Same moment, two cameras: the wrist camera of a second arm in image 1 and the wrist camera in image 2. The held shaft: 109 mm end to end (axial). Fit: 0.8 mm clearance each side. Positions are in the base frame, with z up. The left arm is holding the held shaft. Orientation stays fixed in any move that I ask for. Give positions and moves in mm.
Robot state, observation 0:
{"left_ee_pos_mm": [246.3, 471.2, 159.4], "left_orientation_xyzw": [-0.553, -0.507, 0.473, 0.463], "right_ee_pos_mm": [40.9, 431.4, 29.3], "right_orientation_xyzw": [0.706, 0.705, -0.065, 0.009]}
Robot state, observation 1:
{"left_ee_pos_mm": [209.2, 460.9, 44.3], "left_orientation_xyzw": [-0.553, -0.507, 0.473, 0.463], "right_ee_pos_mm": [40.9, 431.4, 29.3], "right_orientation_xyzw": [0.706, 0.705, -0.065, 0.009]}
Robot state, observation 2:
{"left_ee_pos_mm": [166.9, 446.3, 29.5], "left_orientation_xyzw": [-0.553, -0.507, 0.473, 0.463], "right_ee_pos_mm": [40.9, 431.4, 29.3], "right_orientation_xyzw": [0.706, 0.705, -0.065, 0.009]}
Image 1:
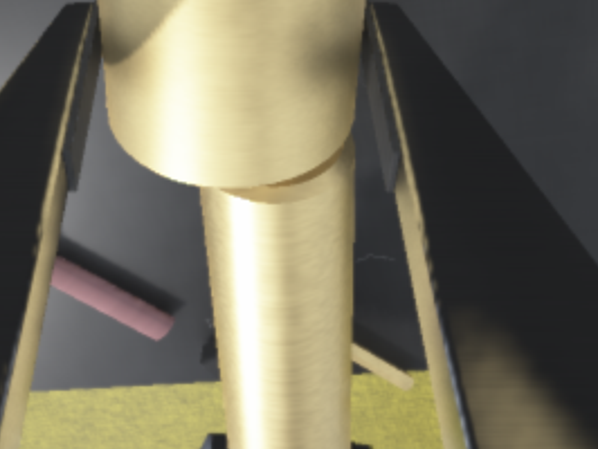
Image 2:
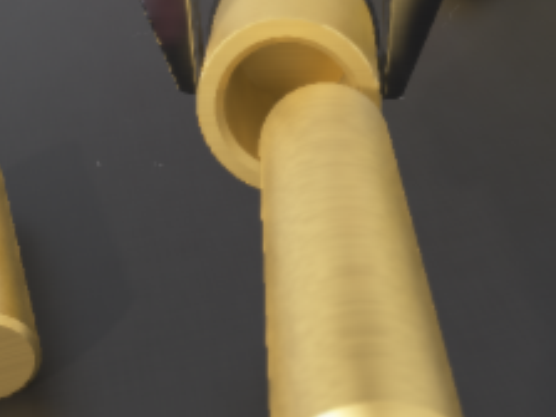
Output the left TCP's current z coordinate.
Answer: 29.5
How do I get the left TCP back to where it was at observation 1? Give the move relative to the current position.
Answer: [42.3, 14.6, 14.8]
